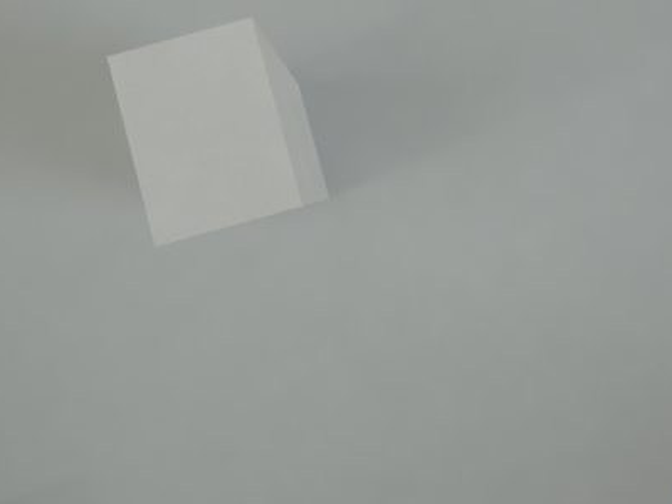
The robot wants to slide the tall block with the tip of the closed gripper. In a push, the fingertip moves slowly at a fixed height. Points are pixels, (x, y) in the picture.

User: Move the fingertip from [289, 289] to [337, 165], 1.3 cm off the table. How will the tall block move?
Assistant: It slides, and turns counterclockwise by about 25° (seen from above).

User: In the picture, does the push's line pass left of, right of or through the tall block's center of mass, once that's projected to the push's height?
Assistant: Right of it

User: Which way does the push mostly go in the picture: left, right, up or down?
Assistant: up
